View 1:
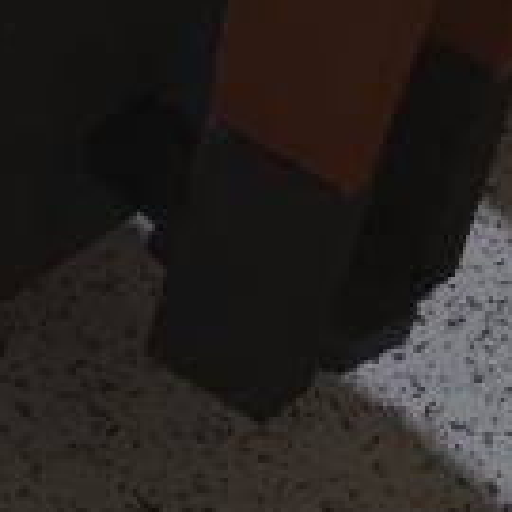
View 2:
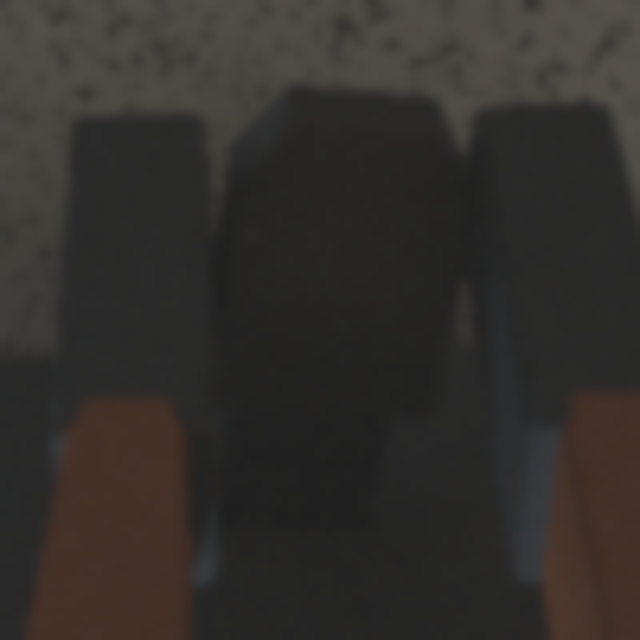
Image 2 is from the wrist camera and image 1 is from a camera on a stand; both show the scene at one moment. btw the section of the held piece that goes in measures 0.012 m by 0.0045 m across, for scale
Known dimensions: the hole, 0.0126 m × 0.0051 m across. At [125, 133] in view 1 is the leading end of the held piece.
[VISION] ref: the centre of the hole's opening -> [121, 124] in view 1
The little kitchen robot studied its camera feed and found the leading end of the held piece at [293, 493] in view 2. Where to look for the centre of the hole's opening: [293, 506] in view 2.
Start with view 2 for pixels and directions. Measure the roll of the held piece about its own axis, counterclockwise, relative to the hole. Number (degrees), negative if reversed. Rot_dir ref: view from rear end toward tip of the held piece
-2
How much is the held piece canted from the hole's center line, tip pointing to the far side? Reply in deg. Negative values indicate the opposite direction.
-4
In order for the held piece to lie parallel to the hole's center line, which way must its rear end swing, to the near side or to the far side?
Near side
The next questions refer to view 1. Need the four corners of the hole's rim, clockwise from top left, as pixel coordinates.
[89, 130], [161, 83], [152, 119], [80, 166]
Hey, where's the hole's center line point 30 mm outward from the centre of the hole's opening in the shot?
[345, 270]
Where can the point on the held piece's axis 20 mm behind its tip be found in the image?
[259, 243]
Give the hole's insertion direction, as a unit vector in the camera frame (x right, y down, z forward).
[-0.69, -0.52, 0.50]
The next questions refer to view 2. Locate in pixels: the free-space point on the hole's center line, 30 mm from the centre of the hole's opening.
[314, 217]
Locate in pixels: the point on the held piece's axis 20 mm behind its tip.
[329, 298]
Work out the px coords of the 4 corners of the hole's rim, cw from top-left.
[212, 484], [368, 482], [376, 530], [216, 532]
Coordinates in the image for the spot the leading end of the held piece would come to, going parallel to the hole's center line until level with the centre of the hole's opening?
[292, 499]
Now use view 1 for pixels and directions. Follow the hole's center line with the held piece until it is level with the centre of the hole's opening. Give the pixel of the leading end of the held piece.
[119, 130]
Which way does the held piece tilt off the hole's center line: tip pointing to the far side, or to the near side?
Far side
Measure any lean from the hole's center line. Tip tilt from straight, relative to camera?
2° away from the camera.
